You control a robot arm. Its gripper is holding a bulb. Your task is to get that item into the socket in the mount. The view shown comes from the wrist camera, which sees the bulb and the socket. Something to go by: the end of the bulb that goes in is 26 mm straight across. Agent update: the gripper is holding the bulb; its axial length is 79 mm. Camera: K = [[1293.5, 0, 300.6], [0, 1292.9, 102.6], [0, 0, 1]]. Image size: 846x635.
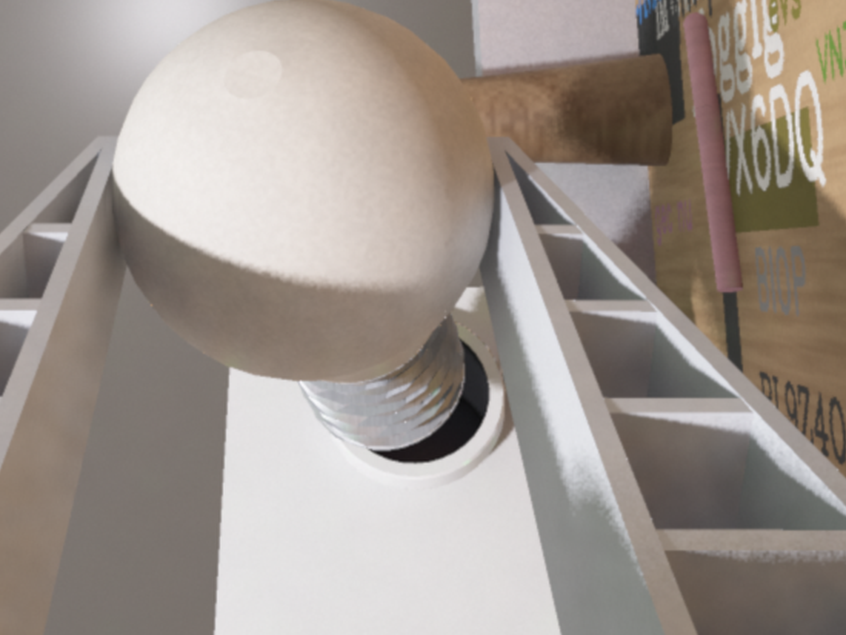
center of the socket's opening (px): [413, 391]
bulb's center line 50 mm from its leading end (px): [313, 210]
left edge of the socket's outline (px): [337, 397]
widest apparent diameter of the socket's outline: 152 px
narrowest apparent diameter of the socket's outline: 139 px
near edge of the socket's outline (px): [420, 463]
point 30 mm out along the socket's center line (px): [405, 307]
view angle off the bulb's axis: 27°
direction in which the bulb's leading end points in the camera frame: [0.24, 0.59, 0.77]
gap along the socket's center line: 26.3 mm
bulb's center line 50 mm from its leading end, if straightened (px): [364, 197]
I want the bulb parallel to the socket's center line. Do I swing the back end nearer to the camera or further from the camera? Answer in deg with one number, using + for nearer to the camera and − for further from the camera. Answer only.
-1
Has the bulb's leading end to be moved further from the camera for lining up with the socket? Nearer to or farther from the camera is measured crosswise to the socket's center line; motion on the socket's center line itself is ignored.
yes
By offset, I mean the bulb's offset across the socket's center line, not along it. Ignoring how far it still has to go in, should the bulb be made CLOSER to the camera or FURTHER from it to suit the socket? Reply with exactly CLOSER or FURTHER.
FURTHER
